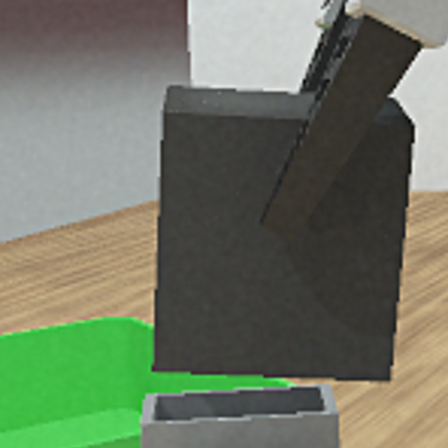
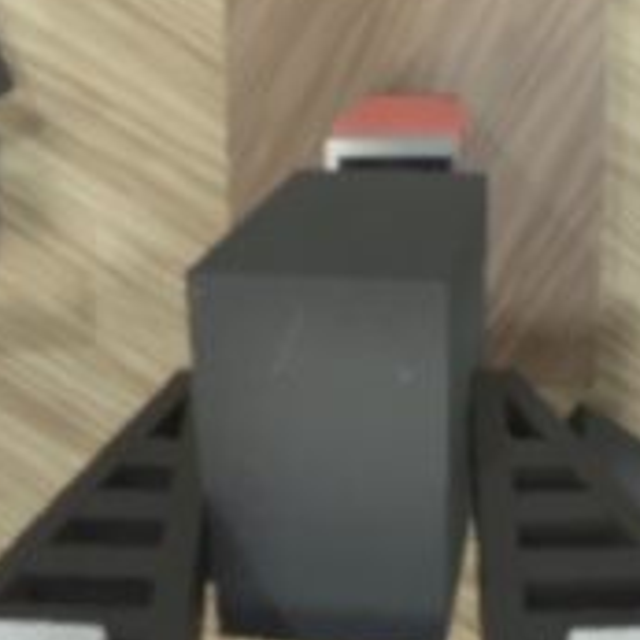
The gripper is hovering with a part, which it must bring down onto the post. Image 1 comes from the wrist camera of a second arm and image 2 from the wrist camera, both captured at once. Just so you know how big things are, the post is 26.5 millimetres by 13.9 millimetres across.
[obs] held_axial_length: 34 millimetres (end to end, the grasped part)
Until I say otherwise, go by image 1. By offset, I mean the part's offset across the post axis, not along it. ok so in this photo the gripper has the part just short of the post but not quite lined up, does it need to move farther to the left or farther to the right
farther to the left
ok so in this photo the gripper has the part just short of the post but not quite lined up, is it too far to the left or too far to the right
too far to the right
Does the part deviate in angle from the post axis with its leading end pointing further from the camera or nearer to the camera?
Further
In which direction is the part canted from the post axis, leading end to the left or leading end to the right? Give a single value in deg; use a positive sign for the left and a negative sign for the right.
6
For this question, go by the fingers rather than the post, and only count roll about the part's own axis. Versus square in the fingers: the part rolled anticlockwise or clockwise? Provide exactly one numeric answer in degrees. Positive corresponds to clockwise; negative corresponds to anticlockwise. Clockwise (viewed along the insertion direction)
-1
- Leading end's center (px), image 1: [269, 351]
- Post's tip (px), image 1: [238, 403]
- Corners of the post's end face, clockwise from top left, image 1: [145, 394], [329, 383], [338, 413], [139, 424]
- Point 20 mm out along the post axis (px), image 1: [231, 260]
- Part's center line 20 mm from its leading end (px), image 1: [278, 211]
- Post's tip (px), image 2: [394, 263]
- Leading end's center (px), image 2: [394, 321]
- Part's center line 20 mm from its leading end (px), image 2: [356, 401]
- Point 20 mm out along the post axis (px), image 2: [384, 307]
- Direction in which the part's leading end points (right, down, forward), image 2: [0.16, -0.36, 0.92]
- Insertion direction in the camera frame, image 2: [0.04, -0.26, 0.96]
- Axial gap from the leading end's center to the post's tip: 7.0 mm
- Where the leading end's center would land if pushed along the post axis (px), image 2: [397, 305]
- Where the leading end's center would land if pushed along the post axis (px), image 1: [271, 400]
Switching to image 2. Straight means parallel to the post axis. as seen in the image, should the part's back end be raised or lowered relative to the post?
it should be raised.
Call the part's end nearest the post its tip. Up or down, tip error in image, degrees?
Up 6°
